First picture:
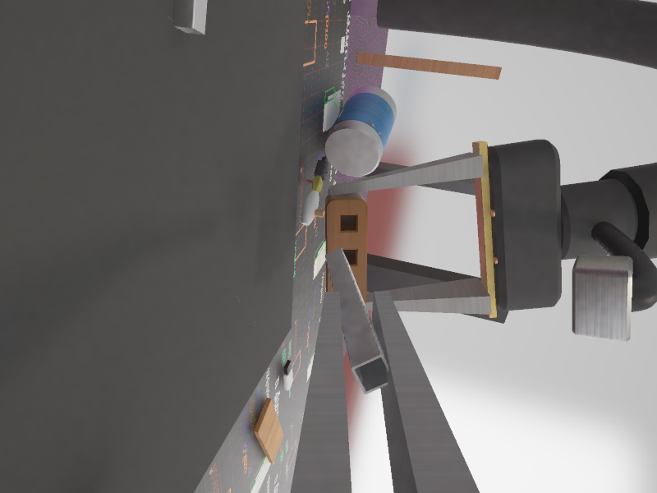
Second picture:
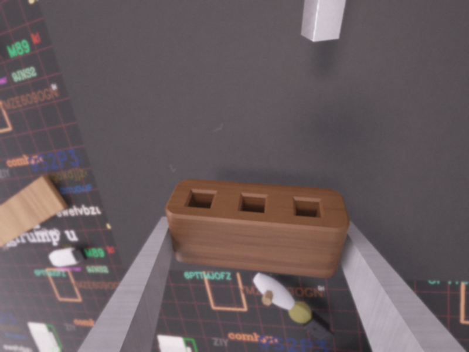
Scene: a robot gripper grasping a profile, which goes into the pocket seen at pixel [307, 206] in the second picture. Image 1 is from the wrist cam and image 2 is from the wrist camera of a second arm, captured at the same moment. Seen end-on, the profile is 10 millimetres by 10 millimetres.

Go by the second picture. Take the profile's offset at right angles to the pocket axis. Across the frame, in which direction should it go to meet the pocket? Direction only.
right
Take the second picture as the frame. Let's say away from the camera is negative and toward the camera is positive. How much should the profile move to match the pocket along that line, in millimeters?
+9.3 mm
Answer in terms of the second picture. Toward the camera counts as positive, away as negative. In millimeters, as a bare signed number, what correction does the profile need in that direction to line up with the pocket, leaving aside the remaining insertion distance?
9.3
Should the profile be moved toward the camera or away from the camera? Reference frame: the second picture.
toward the camera
